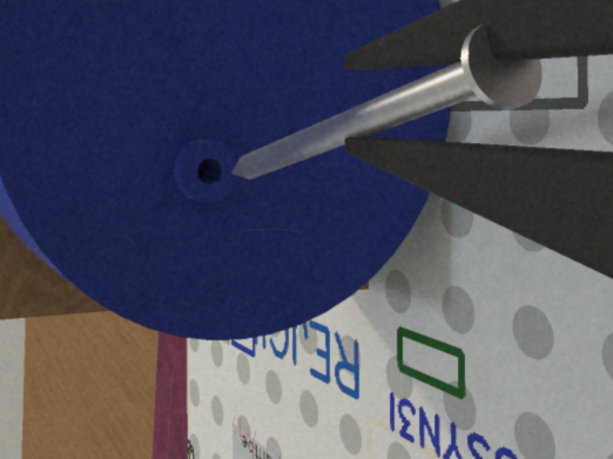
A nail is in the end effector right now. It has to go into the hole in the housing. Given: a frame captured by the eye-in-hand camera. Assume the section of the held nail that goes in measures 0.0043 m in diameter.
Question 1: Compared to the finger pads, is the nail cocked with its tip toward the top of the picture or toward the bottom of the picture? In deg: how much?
Down, 14 degrees

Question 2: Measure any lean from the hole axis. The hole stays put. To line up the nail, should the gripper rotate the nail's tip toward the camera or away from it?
Rotate the tip 4° toward the camera.

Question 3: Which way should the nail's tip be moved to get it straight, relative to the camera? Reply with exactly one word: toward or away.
toward

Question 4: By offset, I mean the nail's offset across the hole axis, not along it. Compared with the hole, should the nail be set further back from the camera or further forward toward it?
Further forward

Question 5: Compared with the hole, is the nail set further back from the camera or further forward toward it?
Further back

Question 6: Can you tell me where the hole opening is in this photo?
x=209, y=171

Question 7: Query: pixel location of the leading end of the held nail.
x=233, y=172

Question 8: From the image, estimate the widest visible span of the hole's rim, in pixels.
26 px

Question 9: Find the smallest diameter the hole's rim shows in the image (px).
24 px

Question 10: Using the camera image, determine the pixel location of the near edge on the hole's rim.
x=197, y=169

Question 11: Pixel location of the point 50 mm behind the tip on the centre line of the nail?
x=400, y=106

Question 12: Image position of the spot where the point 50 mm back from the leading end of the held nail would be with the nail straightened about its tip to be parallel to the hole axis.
x=413, y=204

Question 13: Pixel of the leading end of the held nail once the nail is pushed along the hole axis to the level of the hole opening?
x=226, y=171

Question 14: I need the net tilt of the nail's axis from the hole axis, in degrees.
14 degrees
